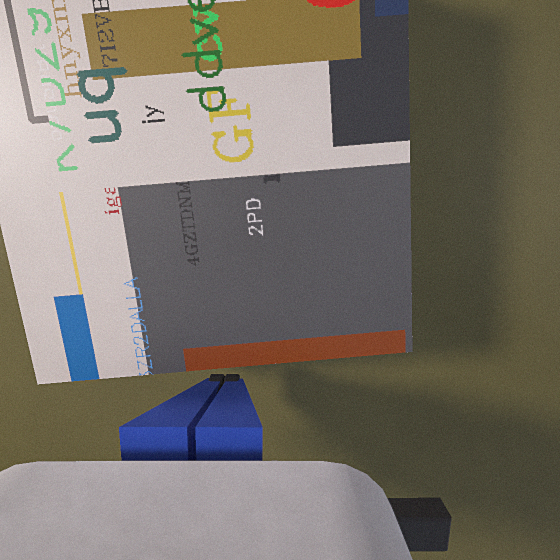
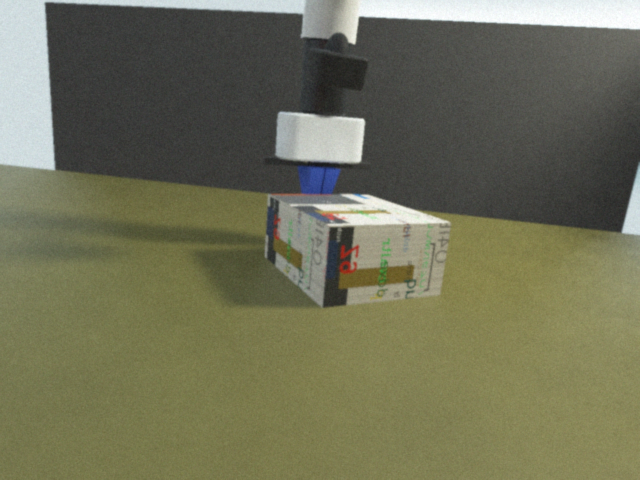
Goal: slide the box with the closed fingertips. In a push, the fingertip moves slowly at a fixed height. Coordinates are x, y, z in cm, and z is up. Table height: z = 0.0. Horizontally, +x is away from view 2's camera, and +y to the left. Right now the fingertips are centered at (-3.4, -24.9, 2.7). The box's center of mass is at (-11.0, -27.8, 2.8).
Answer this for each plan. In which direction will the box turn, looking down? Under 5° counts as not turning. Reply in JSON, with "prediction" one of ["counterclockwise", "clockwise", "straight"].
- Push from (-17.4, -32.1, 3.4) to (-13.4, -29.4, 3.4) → {"prediction": "straight"}
